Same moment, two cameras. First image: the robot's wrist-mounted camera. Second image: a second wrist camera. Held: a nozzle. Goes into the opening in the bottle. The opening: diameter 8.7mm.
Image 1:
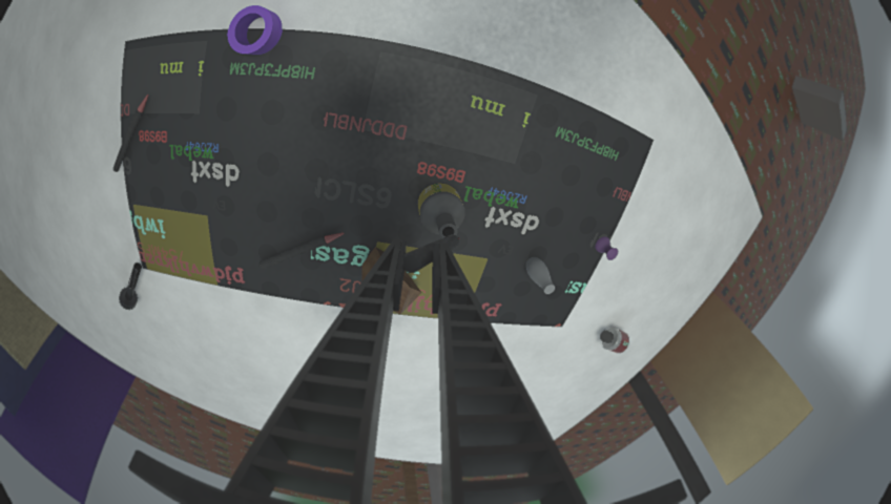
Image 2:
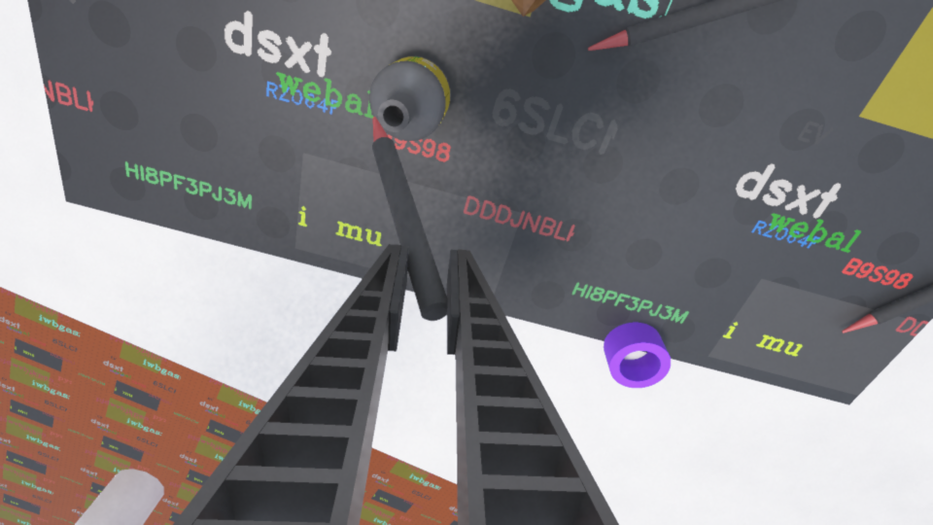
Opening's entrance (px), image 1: (448, 231)
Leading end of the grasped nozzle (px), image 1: (458, 238)
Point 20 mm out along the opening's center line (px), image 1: (452, 246)
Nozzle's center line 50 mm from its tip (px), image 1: (440, 247)
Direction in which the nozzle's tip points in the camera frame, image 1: [0.24, -0.14, 0.96]
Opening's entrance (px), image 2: (393, 116)
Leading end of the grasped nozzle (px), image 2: (374, 118)
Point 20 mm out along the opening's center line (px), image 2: (382, 127)
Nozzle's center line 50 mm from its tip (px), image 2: (401, 202)
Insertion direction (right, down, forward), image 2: [0.07, -0.48, 0.87]
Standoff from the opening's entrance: 8.7 mm
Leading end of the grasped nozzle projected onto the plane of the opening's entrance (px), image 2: (379, 113)
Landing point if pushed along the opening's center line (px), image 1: (456, 232)
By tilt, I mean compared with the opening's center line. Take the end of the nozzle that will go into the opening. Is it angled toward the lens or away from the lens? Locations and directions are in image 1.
Away from the lens
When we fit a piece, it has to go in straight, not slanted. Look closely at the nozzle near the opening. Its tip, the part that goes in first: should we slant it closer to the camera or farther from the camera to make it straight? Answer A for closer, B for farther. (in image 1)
A
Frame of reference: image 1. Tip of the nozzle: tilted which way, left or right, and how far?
13° to the right
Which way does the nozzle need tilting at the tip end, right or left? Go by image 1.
Left
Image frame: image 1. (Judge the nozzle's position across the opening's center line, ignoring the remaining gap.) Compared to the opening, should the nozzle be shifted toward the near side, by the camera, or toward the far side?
Toward the near side, 2.6 mm.
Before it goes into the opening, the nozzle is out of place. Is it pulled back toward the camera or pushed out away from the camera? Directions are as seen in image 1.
Pushed out
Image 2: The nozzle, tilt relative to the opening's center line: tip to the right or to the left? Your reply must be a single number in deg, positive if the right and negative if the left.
-21
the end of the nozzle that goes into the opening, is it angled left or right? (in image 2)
left
